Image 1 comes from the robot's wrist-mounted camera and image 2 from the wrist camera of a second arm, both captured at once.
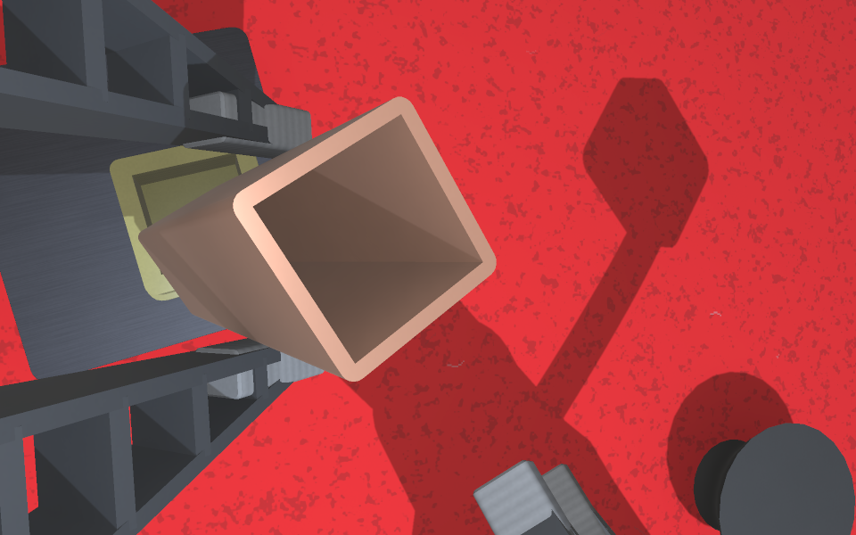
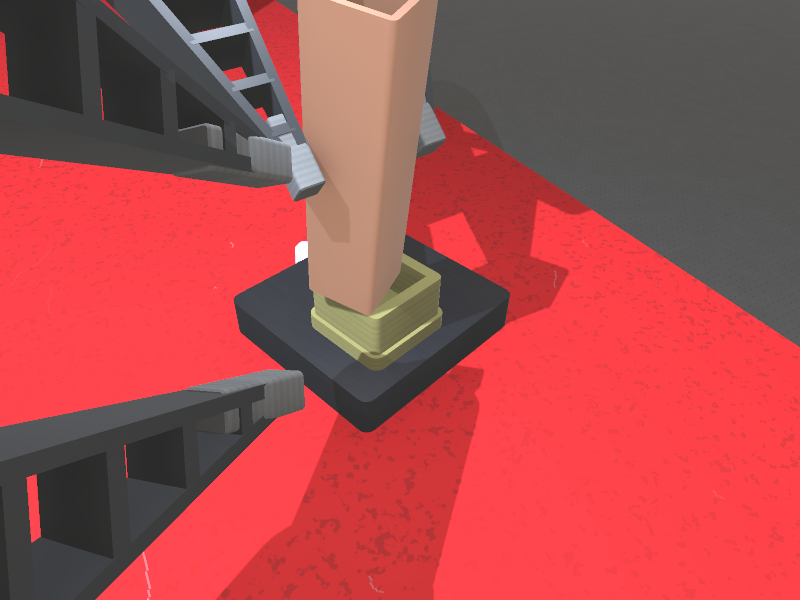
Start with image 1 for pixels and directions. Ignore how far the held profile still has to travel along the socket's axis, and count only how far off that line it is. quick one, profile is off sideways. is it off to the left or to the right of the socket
to the right

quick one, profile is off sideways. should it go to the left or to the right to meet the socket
to the left

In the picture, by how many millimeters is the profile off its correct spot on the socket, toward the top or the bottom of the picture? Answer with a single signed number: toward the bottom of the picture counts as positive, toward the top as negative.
+12 mm

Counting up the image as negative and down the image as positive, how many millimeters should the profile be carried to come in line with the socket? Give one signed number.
-12 mm

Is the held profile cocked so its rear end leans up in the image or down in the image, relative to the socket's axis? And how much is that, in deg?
down, 2.5°

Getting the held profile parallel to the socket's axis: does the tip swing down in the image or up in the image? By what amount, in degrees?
down, 2.5°

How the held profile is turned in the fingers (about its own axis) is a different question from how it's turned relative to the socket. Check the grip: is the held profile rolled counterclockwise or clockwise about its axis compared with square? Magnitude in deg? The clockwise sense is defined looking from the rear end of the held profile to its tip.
counterclockwise, 30.4°

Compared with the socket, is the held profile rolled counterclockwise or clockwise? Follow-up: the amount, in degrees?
counterclockwise, 18.3°

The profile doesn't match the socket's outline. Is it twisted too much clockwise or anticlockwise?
anticlockwise

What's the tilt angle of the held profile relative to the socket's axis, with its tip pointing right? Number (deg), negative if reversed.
-12.4

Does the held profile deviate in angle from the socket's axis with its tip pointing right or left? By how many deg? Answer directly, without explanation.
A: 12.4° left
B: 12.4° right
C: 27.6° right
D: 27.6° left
A
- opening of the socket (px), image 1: [199, 212]
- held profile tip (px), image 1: [209, 250]
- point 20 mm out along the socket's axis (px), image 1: [195, 204]
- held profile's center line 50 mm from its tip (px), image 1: [248, 246]
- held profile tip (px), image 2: [355, 278]
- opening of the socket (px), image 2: [376, 276]
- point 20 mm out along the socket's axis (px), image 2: [376, 238]
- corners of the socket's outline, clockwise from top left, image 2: [326, 276], [376, 247], [426, 276], [376, 308]
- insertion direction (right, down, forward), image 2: [-0.02, 0.77, 0.64]
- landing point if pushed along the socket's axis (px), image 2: [355, 288]
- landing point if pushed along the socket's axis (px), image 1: [209, 251]

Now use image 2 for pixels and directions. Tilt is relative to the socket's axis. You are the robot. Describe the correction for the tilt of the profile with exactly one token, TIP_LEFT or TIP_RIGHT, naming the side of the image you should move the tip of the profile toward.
TIP_RIGHT

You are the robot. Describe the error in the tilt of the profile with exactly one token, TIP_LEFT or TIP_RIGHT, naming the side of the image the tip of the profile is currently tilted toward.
TIP_LEFT

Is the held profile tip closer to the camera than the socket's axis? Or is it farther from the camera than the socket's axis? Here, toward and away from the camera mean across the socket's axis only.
closer

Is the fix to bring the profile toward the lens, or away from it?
Away from the lens, 8 mm.
